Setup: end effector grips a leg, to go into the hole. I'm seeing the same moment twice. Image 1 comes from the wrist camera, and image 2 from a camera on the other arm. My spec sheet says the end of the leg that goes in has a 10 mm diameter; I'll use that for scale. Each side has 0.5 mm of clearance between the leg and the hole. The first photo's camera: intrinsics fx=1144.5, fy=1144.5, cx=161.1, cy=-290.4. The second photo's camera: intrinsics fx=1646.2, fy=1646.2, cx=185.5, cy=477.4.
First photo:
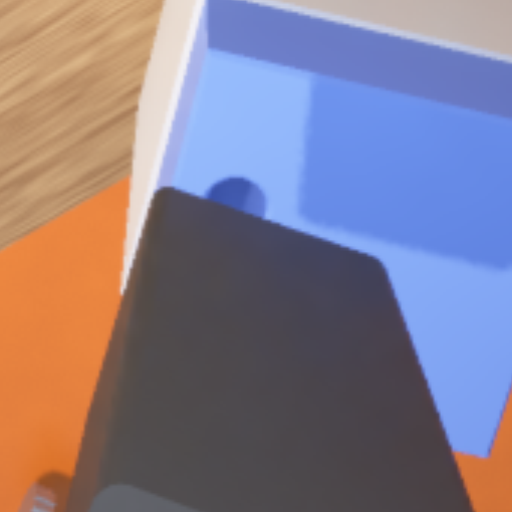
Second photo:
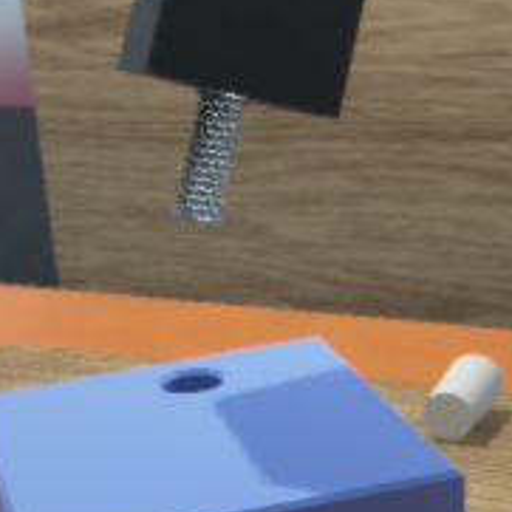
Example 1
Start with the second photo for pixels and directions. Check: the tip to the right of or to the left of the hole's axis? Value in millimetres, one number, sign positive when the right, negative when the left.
3.3

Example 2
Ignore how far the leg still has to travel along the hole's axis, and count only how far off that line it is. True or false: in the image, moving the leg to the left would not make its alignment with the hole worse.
True

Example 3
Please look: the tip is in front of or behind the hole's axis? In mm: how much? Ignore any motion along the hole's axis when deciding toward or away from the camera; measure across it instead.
Behind, 2.8 mm

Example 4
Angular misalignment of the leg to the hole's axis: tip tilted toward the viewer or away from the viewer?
Toward

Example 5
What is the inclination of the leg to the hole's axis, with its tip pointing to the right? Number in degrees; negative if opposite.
-19

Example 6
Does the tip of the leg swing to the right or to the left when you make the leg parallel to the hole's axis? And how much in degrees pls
Right, 19 deg
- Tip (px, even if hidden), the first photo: [236, 297]
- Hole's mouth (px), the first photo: [236, 208]
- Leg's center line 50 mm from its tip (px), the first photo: [239, 436]
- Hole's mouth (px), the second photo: [191, 380]
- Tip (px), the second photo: [194, 219]
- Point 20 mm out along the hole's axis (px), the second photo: [180, 273]
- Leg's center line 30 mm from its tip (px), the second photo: [234, 45]
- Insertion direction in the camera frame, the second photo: [0.10, 0.91, 0.40]
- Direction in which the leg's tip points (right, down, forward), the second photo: [-0.23, 0.95, 0.21]
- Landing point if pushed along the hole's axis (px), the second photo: [209, 373]
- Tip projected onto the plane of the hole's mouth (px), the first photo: [230, 187]
